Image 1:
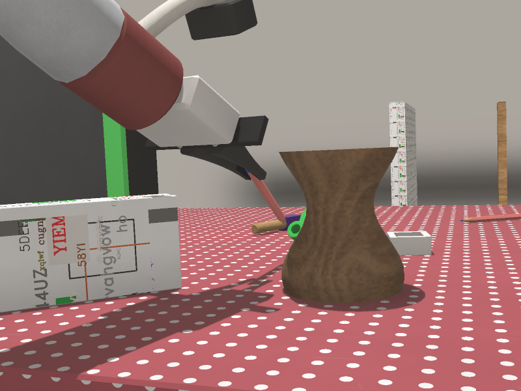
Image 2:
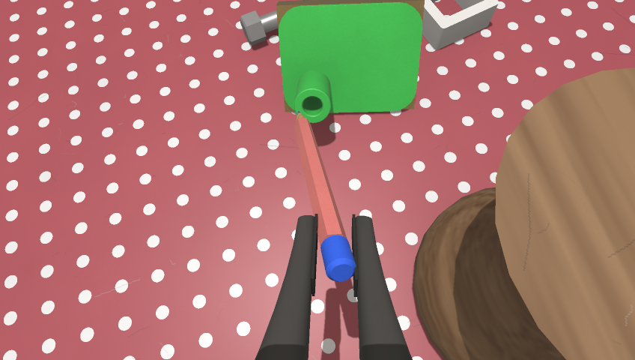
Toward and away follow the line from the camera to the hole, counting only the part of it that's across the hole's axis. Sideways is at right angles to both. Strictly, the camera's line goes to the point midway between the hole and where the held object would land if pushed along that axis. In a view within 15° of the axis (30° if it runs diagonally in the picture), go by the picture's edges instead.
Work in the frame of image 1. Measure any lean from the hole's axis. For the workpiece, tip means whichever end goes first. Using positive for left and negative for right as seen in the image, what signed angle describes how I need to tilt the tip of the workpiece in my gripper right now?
-7°
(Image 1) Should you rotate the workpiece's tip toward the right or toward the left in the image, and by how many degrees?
Toward the right, 7°
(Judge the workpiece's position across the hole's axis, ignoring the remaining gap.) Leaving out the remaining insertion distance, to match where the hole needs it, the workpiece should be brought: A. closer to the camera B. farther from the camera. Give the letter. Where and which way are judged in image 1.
A
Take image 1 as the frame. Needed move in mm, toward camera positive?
4.9 mm
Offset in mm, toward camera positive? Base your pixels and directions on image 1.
-4.9 mm
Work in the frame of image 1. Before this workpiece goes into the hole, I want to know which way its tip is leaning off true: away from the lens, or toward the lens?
Away from the lens
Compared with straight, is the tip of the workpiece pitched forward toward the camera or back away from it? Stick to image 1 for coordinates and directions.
The tip is pitched back away from the camera.
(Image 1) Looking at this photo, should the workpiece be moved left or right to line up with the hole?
It should be moved right.
